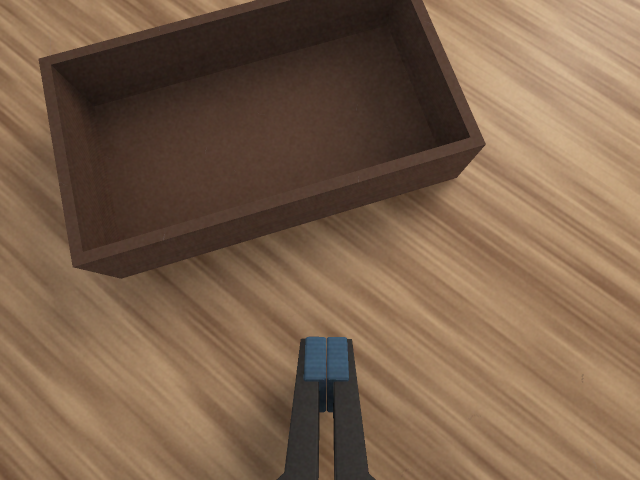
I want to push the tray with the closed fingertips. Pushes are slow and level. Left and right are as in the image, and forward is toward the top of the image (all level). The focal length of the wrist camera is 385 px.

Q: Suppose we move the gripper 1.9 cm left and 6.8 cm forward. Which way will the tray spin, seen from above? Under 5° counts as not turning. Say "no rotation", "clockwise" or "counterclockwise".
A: no rotation
